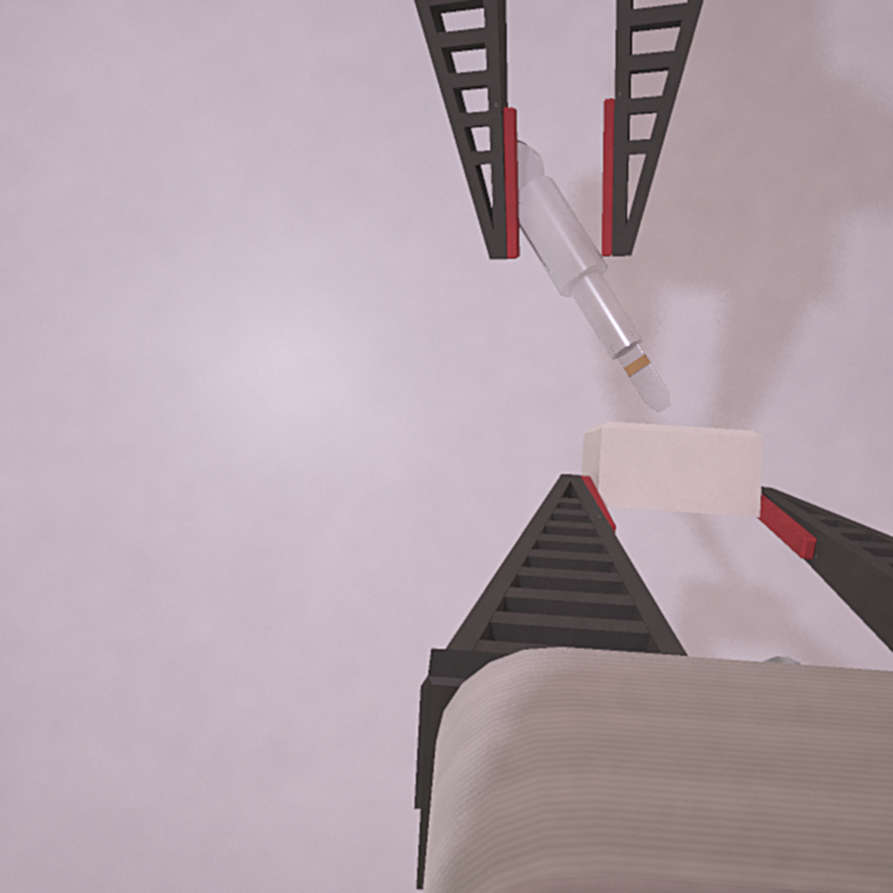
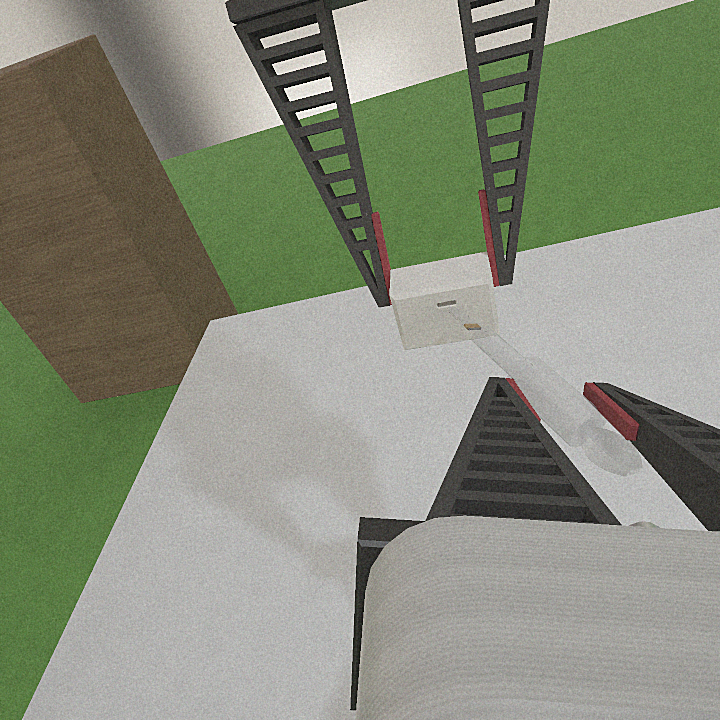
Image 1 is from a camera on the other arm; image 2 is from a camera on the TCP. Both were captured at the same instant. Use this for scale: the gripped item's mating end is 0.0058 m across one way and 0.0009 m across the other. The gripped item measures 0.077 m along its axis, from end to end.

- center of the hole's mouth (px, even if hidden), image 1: (668, 427)
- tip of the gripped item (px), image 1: (664, 409)
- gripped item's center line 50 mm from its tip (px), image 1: (555, 233)
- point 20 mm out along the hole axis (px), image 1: (673, 339)
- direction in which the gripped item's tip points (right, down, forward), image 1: [0.45, 0.86, -0.24]
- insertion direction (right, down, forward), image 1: [-0.07, 1.00, -0.05]
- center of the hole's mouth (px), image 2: (446, 304)
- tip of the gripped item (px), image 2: (451, 307)
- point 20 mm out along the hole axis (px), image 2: (449, 339)
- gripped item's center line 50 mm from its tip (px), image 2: (556, 402)
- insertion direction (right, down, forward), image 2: [0.07, -0.62, 0.78]
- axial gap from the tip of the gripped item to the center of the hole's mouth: 4.0 mm
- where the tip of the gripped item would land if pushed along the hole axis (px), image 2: (450, 300)
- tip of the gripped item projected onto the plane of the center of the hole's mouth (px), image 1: (663, 426)
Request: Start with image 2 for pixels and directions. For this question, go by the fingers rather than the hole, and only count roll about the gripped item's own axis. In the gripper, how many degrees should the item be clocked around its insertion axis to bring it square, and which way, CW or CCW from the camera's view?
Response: 19° CCW
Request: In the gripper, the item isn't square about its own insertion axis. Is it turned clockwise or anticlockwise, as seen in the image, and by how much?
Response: clockwise, 19°
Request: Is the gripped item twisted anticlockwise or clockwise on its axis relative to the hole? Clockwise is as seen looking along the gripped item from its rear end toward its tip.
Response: clockwise
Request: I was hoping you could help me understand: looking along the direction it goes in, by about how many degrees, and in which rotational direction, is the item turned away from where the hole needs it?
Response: 33° clockwise
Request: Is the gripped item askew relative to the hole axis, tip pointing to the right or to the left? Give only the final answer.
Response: left
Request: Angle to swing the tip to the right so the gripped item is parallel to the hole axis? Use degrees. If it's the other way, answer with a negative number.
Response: +32
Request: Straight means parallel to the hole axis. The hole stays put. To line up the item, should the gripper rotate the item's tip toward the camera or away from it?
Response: Rotate the tip 9° away from the camera.
